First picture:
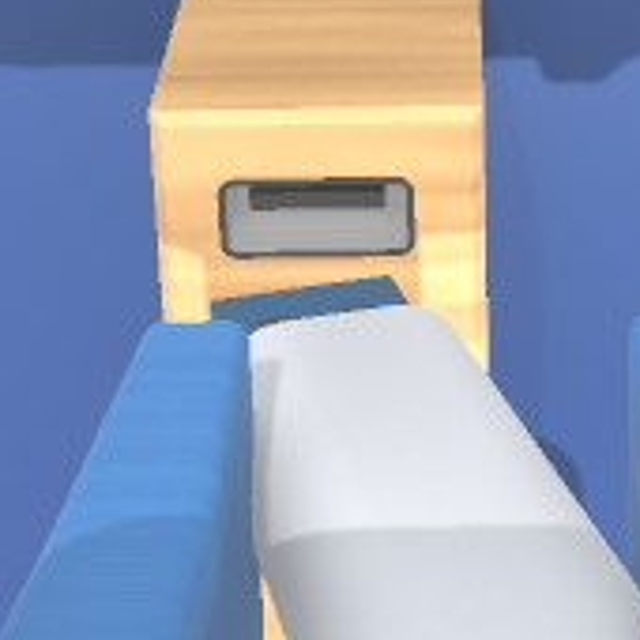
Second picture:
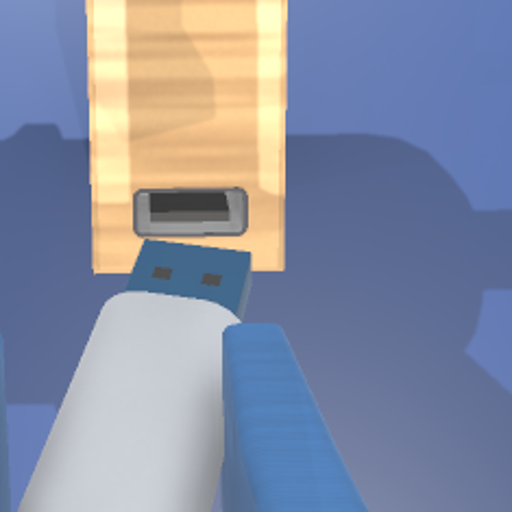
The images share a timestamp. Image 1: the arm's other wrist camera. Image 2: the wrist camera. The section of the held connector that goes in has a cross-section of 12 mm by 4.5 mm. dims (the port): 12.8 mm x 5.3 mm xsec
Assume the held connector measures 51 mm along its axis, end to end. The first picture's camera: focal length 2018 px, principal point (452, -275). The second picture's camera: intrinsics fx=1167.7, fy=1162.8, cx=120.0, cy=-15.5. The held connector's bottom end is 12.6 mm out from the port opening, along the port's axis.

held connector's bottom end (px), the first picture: (302, 319)
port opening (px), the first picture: (316, 217)
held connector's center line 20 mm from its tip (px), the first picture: (371, 451)
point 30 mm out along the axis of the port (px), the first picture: (283, 501)
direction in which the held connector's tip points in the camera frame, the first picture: [-0.26, -0.08, 0.96]
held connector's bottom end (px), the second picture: (198, 260)
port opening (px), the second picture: (190, 212)
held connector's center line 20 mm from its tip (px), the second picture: (156, 389)
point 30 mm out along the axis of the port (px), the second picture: (208, 339)
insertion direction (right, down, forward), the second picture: [0.00, -0.21, 0.98]
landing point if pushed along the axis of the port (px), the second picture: (191, 214)
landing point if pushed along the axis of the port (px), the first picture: (315, 215)

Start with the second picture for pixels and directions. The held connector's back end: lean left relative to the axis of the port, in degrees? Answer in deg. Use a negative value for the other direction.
17

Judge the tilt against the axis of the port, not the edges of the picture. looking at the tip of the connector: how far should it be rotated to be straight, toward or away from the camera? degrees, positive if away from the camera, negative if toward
+10°

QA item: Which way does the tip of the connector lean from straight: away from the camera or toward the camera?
The tip leans 10° toward the camera.

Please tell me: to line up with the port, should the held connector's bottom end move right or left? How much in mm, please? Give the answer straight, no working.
0.1 mm left

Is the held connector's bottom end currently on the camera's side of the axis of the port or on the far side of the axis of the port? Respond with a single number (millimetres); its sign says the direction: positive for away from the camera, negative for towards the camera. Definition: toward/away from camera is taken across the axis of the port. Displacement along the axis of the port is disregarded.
0.2

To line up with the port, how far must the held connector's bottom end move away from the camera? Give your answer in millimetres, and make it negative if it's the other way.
-0.2
